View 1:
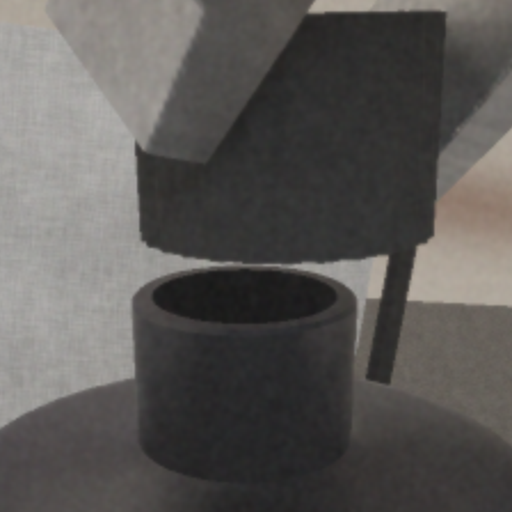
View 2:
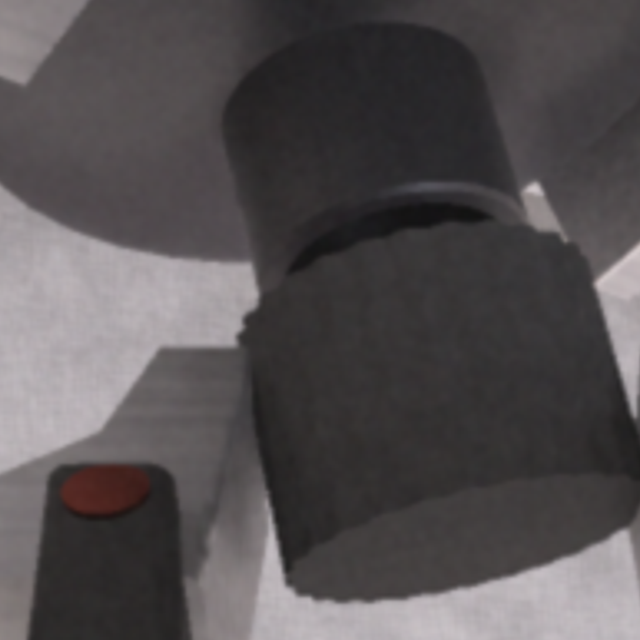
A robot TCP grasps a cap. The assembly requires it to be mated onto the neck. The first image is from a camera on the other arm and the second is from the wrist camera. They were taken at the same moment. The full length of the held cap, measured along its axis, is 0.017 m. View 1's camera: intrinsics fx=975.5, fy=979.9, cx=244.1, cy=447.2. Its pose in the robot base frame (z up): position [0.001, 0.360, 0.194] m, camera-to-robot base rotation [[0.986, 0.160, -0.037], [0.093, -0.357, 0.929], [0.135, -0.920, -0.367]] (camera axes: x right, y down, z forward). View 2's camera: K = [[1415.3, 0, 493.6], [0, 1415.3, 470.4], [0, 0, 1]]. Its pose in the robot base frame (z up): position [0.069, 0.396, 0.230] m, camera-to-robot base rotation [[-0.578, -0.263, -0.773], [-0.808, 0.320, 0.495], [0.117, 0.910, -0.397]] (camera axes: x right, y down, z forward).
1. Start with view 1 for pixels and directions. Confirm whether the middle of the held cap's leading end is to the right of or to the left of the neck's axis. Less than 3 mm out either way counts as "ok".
right

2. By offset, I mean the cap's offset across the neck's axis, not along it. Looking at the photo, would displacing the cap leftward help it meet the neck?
Yes

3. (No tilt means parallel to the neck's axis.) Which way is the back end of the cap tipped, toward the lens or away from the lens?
Away from the lens

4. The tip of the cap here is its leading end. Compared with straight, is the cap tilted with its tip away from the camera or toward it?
It's tilted with its tip toward the camera.

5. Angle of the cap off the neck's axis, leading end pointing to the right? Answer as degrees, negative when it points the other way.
1
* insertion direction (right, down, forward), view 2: [-0.26, -0.91, 0.33]
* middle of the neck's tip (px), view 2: (396, 267)
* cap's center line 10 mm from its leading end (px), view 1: (285, 110)
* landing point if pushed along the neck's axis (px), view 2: (394, 234)
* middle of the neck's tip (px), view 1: (244, 294)
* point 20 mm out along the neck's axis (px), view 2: (463, 512)
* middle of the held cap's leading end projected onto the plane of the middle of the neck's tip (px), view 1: (284, 304)
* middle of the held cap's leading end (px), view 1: (286, 232)

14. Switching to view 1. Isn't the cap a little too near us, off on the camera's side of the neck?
Yes

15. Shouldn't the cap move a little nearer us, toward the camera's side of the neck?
No
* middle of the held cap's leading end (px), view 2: (415, 313)
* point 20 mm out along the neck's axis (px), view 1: (244, 61)
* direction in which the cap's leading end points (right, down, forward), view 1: [0.02, 0.92, 0.39]
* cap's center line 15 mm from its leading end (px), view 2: (464, 513)

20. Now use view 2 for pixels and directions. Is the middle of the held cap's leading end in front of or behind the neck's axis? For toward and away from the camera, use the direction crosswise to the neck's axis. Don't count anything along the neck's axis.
in front

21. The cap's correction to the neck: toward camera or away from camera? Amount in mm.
Away from camera, 4.8 mm.
